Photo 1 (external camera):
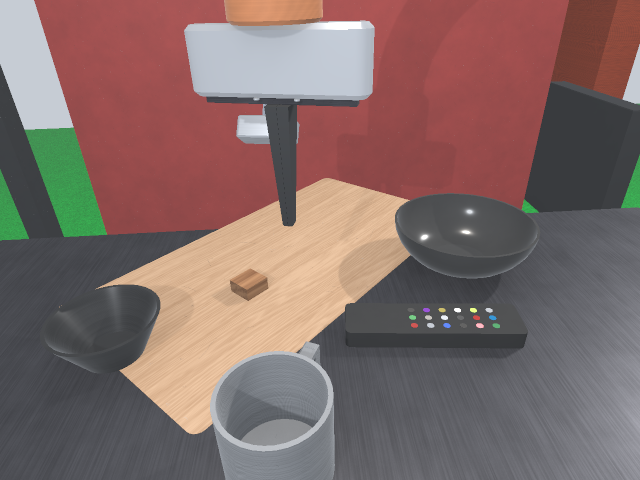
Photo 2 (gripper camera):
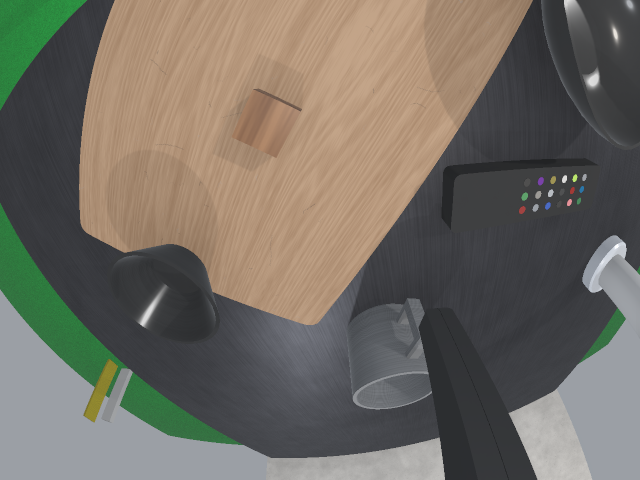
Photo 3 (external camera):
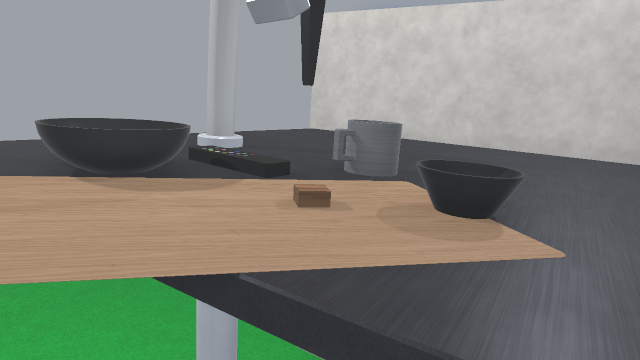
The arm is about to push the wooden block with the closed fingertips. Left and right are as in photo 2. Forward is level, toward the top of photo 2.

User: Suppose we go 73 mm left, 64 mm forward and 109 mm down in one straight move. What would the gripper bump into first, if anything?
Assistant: The wooden block
